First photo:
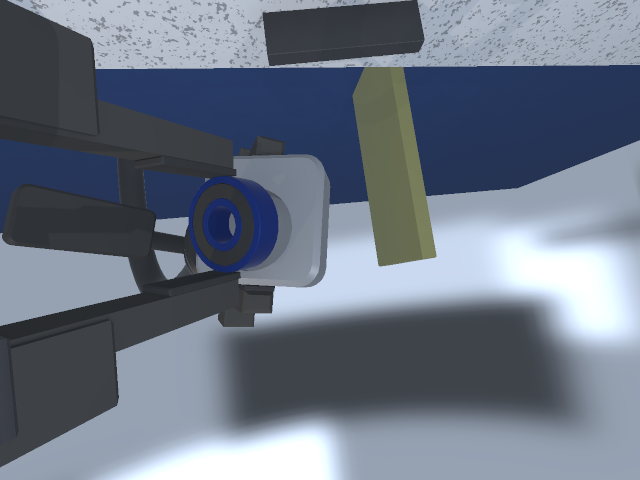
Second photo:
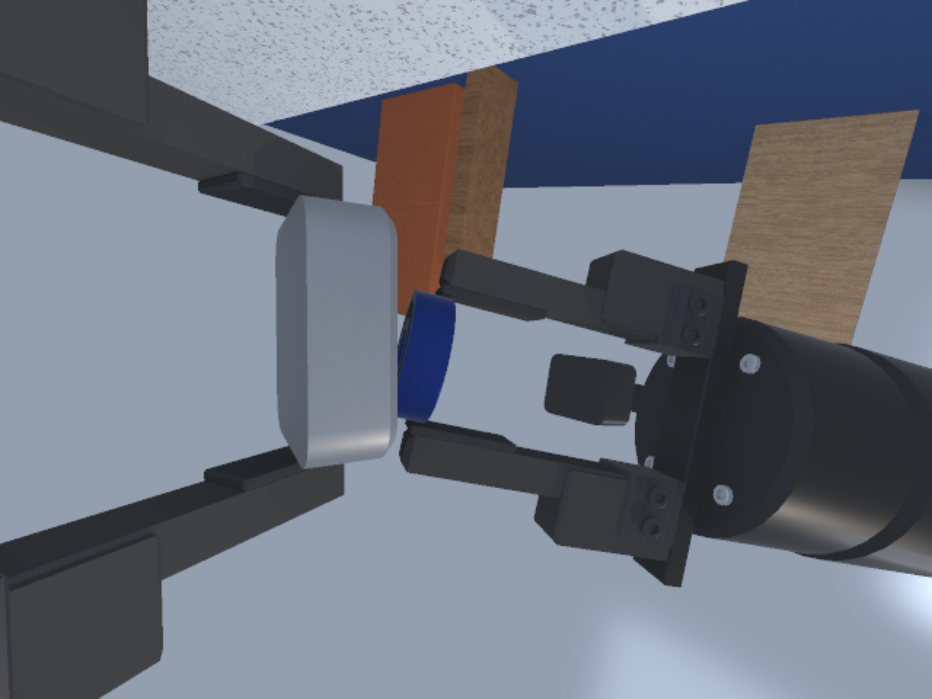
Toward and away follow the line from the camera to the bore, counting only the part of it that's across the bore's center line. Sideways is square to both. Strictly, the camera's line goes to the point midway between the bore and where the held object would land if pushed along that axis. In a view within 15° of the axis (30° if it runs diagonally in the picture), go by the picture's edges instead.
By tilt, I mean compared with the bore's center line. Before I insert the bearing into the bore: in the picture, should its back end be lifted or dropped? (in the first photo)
Lifted
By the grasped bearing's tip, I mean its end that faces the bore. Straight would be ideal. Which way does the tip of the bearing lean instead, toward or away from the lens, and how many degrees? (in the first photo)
Toward the lens, 10°
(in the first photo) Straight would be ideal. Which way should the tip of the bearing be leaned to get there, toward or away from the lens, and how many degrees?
Away from the lens, 10°
